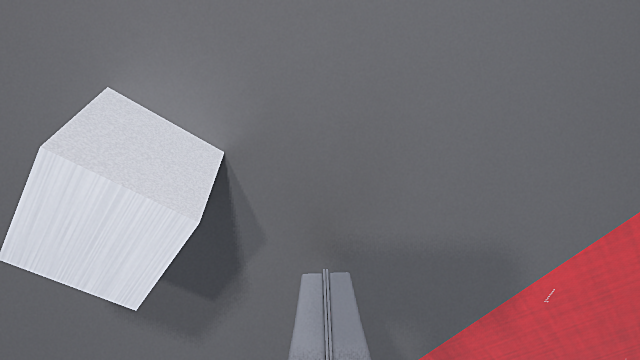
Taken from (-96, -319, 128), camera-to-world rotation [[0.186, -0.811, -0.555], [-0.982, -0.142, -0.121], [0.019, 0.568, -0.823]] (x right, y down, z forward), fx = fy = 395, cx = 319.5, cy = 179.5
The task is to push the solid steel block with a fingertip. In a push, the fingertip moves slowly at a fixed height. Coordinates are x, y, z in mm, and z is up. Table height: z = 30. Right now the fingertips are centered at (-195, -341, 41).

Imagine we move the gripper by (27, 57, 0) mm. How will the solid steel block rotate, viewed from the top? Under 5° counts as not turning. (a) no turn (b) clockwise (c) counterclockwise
a

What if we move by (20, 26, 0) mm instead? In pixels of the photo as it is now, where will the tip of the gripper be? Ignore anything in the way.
(252, 231)
